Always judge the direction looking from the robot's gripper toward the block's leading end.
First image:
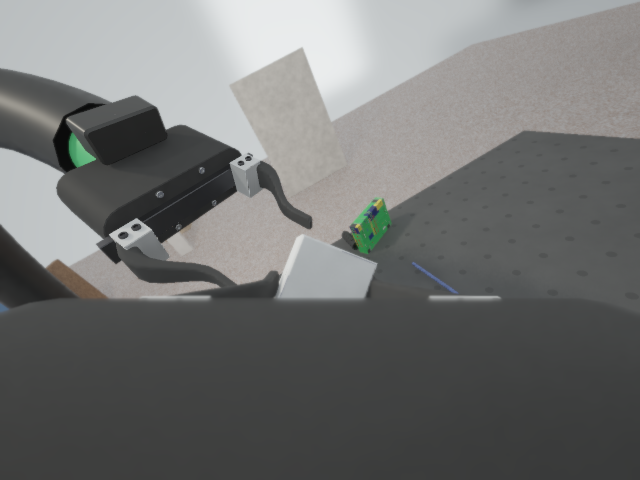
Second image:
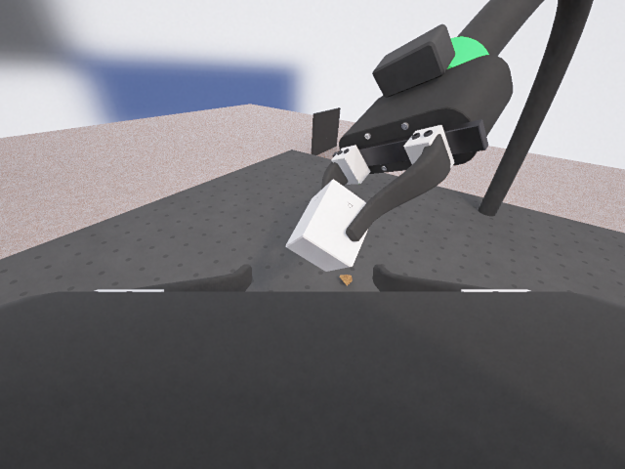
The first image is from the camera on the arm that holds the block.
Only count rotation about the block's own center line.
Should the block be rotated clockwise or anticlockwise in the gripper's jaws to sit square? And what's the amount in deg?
Anticlockwise, 21°
